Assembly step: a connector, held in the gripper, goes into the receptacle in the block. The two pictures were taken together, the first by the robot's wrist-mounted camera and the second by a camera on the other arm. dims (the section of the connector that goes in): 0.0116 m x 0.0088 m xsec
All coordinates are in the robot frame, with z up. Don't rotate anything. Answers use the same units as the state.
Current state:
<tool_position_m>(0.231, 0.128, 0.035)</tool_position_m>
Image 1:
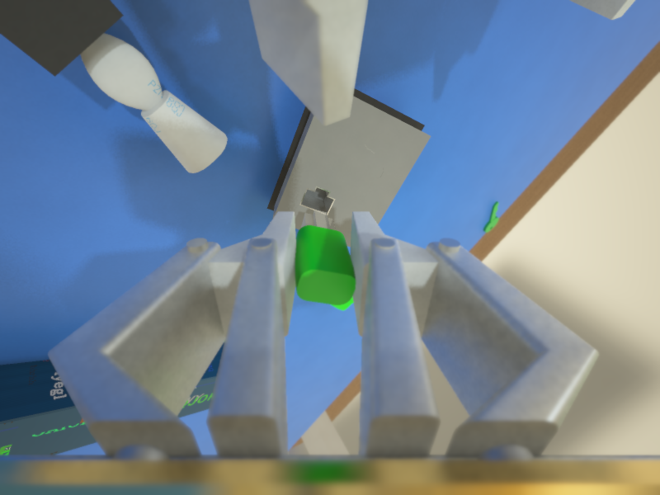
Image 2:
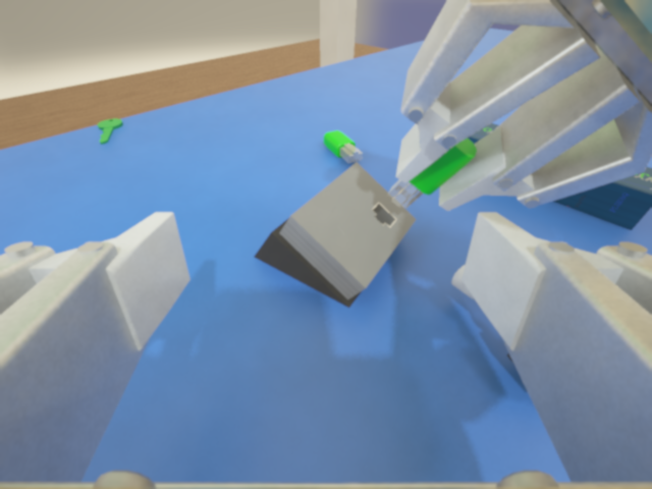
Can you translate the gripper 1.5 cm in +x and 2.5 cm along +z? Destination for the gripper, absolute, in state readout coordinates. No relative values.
(0.246, 0.128, 0.060)
